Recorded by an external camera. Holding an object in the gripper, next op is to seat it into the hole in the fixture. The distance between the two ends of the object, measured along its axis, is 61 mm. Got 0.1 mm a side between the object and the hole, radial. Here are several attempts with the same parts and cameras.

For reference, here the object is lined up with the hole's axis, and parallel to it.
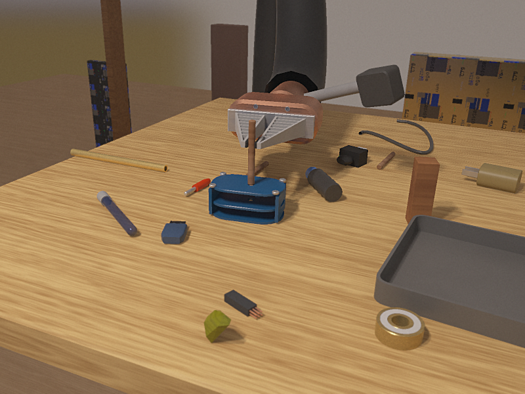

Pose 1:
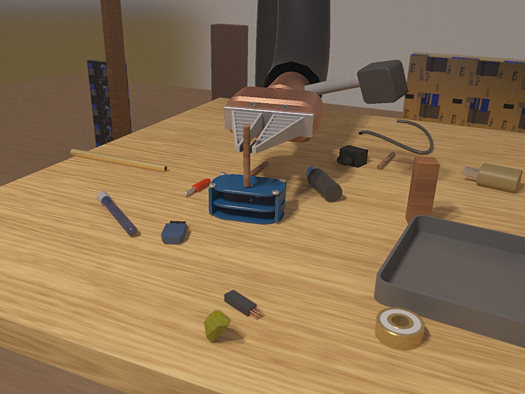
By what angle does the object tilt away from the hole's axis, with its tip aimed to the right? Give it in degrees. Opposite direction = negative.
+0.8

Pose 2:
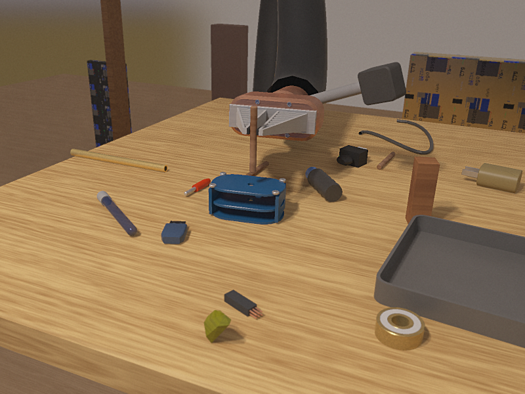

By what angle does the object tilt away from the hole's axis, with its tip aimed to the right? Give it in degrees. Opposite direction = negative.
0.0

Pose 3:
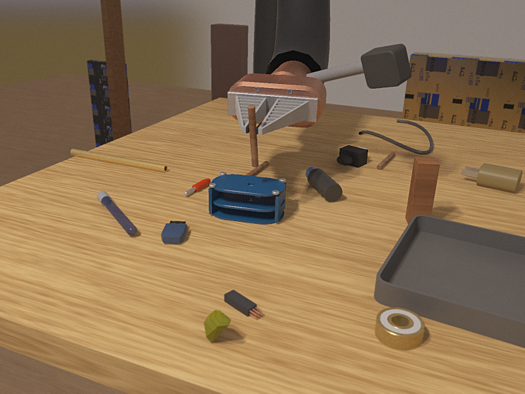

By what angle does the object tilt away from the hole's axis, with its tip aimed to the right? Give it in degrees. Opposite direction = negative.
+4.2

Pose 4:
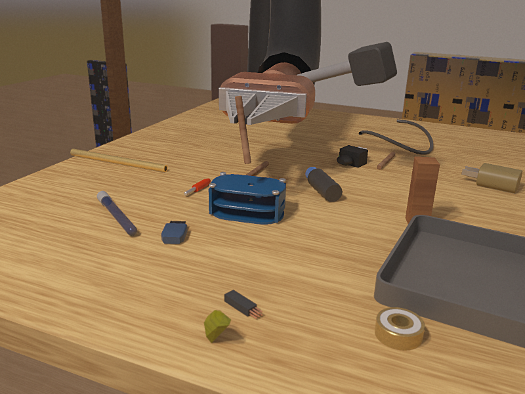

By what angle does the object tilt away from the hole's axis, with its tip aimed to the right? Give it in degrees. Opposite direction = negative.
+9.1

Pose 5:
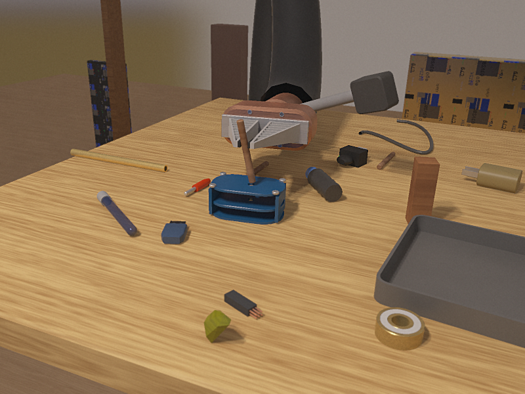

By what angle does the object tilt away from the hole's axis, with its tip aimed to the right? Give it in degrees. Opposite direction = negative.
+11.4

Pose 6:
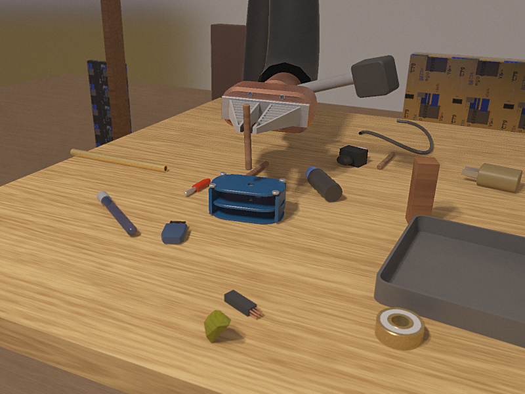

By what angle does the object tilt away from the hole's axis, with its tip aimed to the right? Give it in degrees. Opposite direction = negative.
+2.8

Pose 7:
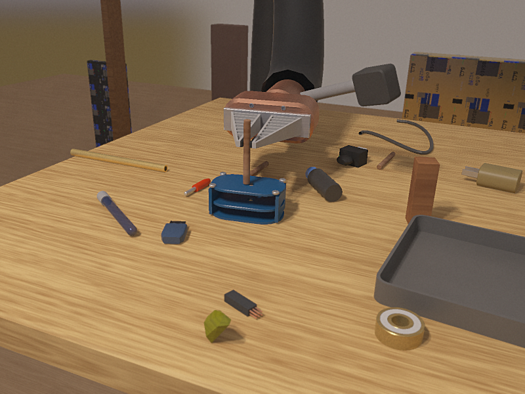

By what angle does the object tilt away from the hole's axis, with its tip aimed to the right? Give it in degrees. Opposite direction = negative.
0.0
